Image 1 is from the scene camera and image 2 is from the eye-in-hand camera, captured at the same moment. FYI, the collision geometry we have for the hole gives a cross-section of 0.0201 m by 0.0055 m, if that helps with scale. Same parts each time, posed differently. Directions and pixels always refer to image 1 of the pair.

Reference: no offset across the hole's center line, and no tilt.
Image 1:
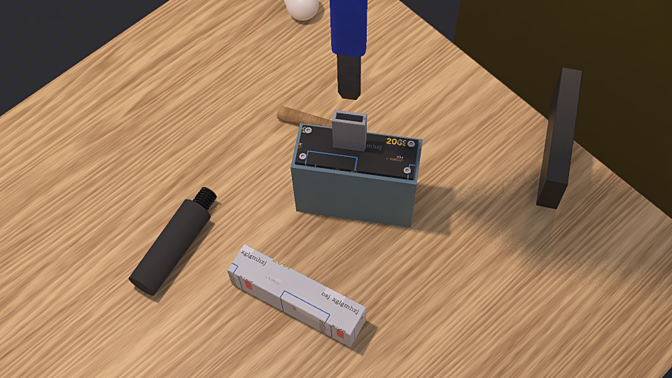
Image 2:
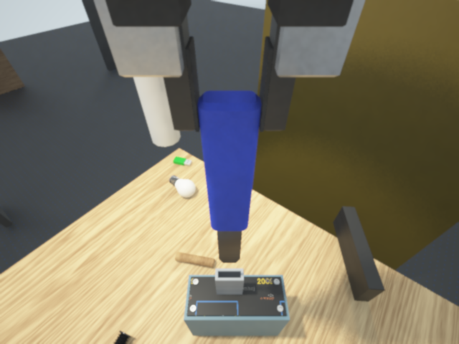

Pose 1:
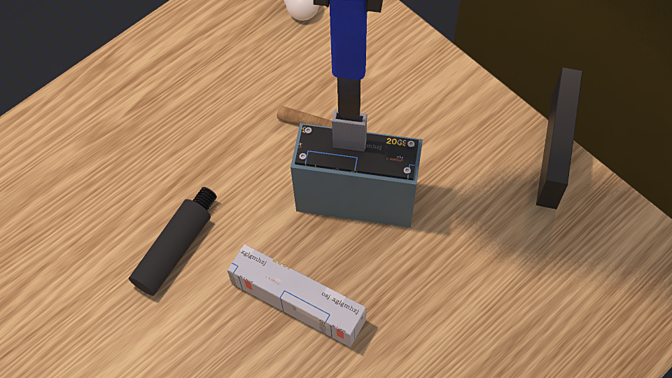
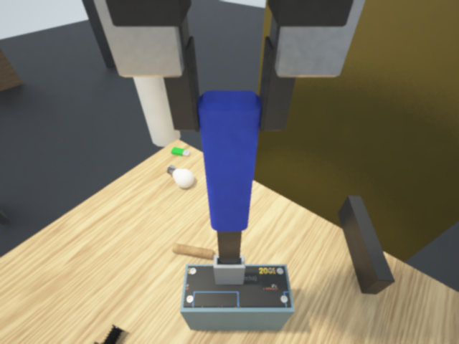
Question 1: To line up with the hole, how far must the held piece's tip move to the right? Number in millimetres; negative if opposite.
+0.2
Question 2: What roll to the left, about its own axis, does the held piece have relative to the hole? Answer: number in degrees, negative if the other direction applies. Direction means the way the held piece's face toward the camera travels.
0
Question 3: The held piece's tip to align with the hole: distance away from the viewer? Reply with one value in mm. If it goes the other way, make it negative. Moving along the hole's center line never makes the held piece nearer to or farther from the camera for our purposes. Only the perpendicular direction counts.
+1.4
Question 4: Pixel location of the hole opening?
x=349, y=117
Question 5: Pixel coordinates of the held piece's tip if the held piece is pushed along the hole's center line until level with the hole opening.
x=349, y=118
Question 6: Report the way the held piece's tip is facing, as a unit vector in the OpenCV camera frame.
[0.02, 0.47, 0.88]

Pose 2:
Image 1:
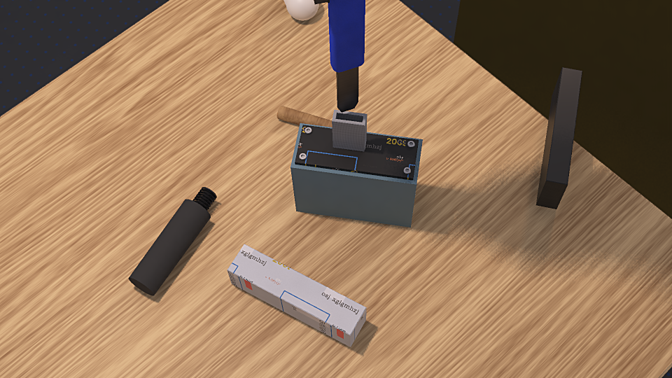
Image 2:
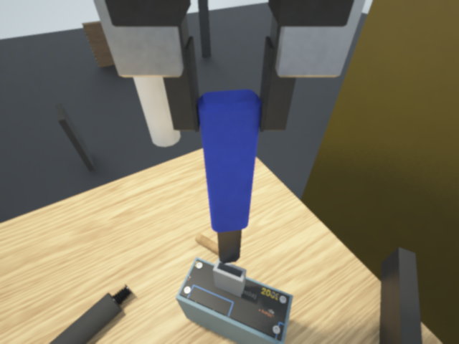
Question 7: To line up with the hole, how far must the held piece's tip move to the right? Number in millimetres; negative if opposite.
+1.2
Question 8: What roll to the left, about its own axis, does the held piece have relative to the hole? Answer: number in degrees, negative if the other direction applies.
-30
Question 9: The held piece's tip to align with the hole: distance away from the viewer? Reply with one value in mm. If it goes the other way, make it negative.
-4.2
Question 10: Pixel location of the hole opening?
x=349, y=117
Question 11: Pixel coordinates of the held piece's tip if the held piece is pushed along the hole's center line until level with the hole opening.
x=347, y=112
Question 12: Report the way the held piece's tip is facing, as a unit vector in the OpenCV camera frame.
[0.02, 0.47, 0.88]

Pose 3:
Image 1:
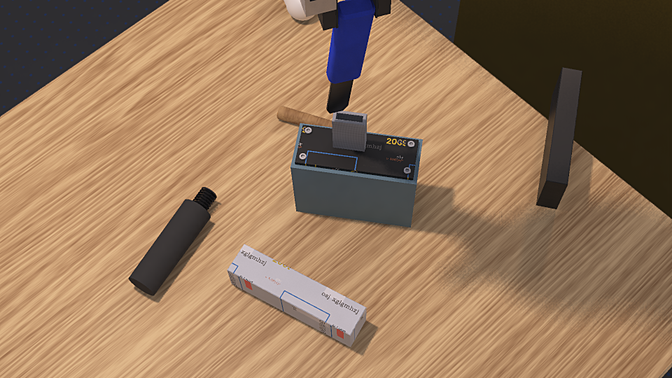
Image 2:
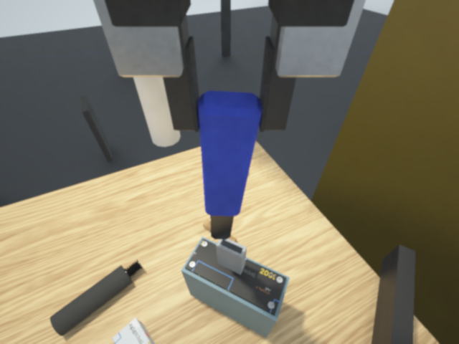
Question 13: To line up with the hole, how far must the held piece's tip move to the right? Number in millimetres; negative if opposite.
+9.7
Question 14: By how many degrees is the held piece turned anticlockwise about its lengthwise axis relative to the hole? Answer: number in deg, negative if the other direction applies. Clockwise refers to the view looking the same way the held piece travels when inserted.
+26
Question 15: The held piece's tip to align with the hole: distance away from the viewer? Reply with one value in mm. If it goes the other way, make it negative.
+0.6
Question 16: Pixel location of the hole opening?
x=349, y=117
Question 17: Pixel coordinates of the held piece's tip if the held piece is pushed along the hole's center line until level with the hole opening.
x=336, y=118
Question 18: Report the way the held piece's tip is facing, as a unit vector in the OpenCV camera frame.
[-0.08, 0.35, 0.93]
